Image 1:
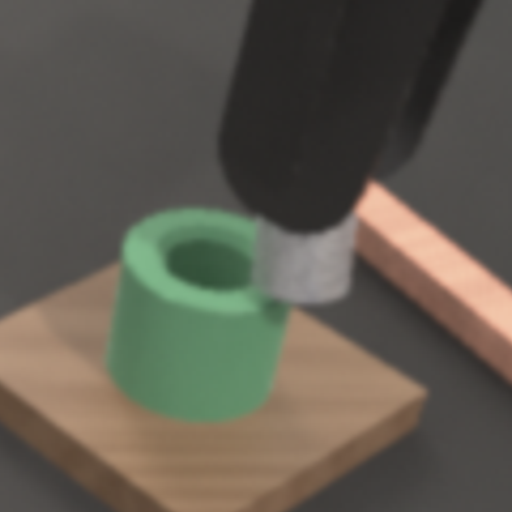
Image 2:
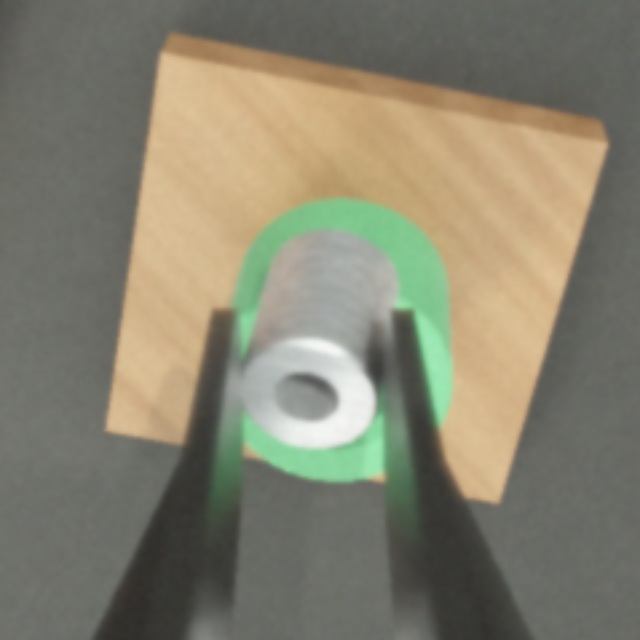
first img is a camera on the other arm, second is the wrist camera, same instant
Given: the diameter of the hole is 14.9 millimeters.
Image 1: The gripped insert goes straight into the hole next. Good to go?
No. Tilt the gripped insert's tail end 7° right and 9° towards the camera, pivoting on its leading end. Shift the gripped insert 14 mm left and 6 mm away from the camera. Then push it straight in.
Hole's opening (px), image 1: [211, 257]
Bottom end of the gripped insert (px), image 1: [299, 282]
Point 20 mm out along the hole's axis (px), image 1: [234, 150]
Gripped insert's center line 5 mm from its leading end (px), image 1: [302, 252]
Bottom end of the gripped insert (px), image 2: [333, 282]
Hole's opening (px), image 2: [334, 385]
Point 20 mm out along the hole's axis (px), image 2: [326, 483]
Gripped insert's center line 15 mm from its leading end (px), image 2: [313, 370]
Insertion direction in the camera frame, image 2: [0.03, -0.46, 0.88]
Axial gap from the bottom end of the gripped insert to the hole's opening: 3 mm
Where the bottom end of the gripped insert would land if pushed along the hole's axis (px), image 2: [335, 271]
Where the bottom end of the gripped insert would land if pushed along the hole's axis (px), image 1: [296, 296]
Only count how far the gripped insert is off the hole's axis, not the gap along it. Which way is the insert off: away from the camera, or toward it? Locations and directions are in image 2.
toward
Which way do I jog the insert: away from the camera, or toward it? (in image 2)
away
